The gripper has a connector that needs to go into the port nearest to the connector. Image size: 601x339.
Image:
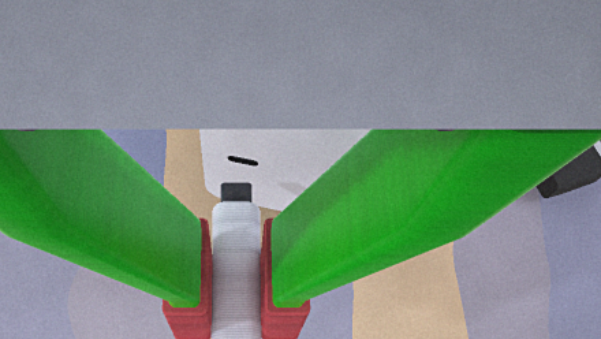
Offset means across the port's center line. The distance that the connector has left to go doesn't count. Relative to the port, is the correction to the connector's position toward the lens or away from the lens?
Away from the lens
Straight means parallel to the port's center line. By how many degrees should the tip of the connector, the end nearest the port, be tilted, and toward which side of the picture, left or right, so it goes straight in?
13° to the right
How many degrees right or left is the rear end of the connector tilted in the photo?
13° right.
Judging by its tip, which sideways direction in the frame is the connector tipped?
Left
